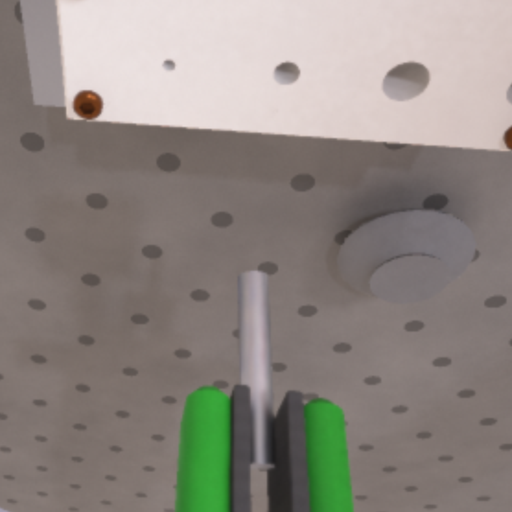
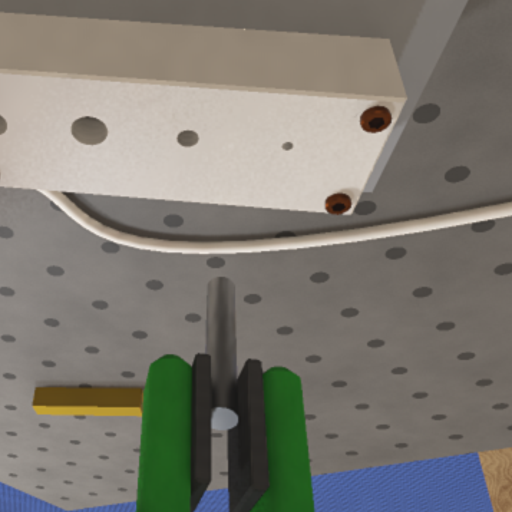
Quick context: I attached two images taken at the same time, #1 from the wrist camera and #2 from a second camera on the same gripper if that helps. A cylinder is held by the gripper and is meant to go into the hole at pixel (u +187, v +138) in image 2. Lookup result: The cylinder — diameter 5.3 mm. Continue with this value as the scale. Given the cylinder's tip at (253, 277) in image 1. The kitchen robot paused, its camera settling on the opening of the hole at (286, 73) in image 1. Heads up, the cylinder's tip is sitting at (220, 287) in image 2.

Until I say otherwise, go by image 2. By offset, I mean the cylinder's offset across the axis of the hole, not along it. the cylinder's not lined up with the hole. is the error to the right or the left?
to the right
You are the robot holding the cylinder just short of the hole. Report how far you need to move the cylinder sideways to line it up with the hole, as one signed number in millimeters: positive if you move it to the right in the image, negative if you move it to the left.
-7.4 mm
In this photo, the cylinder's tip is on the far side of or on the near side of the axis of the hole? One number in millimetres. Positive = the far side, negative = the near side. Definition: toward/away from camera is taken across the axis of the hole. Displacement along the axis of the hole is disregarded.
-6.8
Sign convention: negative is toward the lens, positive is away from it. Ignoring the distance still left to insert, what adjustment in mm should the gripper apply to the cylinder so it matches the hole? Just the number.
6.8
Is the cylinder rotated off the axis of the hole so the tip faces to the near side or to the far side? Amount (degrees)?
far side, 16 degrees
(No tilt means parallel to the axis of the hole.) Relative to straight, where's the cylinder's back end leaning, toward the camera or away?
It's leaning toward the camera.
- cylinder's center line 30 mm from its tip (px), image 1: (258, 454)
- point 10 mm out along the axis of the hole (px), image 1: (288, 102)
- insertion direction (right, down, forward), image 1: [0.09, -0.77, 0.63]
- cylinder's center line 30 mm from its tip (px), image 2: (220, 410)
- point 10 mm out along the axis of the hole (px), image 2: (187, 166)
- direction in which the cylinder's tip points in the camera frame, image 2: [0.14, -0.59, 0.79]
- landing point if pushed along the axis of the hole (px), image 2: (218, 116)
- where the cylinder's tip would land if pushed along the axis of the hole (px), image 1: (250, 102)
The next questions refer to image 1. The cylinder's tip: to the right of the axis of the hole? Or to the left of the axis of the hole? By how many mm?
left, 7.8 mm
